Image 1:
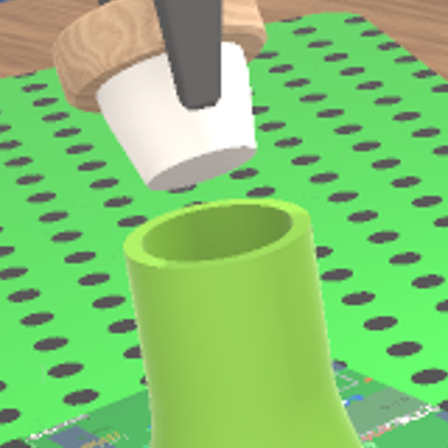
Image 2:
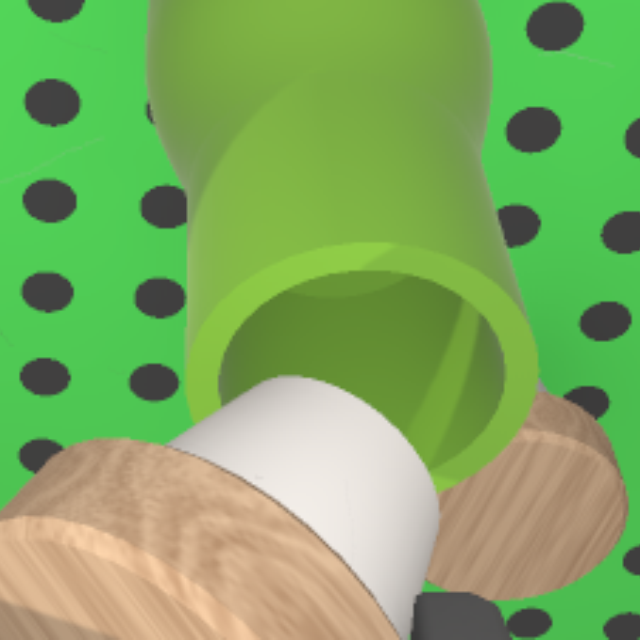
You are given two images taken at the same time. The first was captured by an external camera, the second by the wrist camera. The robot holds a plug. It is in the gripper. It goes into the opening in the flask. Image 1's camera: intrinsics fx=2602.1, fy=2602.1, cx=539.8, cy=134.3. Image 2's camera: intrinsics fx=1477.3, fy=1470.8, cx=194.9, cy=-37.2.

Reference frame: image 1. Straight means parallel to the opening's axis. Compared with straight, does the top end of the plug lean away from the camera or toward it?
away

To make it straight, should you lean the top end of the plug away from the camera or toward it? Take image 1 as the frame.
toward

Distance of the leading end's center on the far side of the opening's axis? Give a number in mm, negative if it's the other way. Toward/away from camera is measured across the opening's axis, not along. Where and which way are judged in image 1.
3.1

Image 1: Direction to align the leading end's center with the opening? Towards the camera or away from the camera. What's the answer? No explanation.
Towards

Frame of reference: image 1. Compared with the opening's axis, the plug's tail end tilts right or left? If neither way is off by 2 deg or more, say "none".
Left

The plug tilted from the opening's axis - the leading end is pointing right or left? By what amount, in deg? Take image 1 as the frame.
Right, 9.5 deg

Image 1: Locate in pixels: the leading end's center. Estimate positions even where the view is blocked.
[202, 168]

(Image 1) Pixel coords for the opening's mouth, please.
[217, 232]

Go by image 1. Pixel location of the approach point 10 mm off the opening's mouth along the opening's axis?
[208, 174]

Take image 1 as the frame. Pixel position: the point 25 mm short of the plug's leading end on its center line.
[153, 28]

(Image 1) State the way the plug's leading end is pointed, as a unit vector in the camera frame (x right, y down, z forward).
[0.34, 0.92, -0.20]

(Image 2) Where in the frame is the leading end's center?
[334, 472]

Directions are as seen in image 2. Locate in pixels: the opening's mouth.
[361, 382]

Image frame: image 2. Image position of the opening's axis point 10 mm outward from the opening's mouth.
[374, 471]

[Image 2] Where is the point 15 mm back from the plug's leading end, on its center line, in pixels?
[235, 607]

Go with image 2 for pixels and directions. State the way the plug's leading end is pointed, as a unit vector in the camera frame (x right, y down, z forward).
[0.55, -0.41, 0.73]

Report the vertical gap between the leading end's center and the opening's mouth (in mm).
10.1 mm

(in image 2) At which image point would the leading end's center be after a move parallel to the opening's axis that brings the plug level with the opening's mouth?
[324, 382]

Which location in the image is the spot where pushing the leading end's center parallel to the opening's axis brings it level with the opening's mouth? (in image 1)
[211, 226]

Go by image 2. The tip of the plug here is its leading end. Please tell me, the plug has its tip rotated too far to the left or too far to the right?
Too far to the right.
